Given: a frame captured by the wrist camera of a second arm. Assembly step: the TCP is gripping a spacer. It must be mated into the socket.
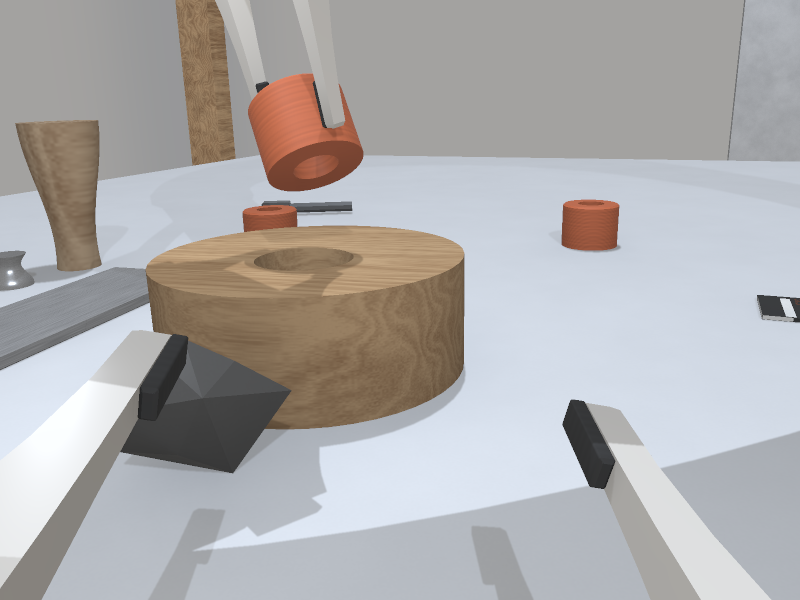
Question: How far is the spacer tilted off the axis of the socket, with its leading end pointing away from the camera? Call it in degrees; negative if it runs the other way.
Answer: -32

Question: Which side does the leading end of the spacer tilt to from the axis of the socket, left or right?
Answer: right

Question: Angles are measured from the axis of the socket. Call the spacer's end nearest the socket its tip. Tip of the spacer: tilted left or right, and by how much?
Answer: Right by 13°

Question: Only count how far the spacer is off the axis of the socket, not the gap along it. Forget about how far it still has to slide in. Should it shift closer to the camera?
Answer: Yes

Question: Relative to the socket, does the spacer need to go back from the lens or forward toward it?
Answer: Forward toward the lens, 3 mm.
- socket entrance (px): (304, 258)
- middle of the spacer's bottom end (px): (316, 167)
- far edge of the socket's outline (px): (304, 248)
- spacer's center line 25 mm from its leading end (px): (296, 104)
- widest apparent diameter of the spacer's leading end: 99 px
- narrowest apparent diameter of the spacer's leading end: 44 px
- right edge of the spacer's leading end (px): (363, 155)
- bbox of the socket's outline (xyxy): [253, 247, 353, 270]
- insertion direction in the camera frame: [0.02, 0.96, 0.28]
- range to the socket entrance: 24.9 cm
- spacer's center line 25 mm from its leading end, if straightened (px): (312, 91)
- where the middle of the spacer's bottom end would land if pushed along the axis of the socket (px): (321, 255)
